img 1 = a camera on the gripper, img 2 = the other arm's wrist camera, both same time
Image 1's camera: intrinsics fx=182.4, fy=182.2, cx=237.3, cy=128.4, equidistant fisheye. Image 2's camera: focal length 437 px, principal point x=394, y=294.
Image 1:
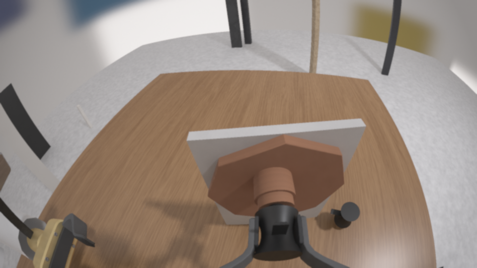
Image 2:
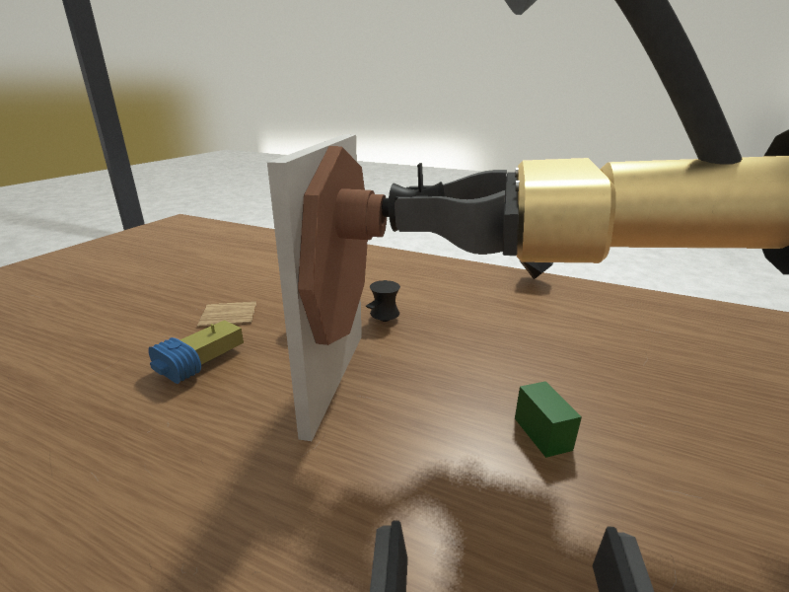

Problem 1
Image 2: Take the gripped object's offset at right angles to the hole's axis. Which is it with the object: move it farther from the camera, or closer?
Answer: Move it farther from the camera, 1.7 mm.

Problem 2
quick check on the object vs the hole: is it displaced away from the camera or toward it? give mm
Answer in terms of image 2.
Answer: toward the camera, 1.7 mm

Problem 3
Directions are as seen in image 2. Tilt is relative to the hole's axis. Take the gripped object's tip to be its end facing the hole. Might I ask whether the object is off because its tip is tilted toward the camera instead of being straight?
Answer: No

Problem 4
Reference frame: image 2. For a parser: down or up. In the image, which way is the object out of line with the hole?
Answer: up

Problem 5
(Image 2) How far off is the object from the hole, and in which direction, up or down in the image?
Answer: 4.6 mm up

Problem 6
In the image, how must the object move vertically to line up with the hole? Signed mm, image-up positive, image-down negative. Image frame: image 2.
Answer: -4.6 mm
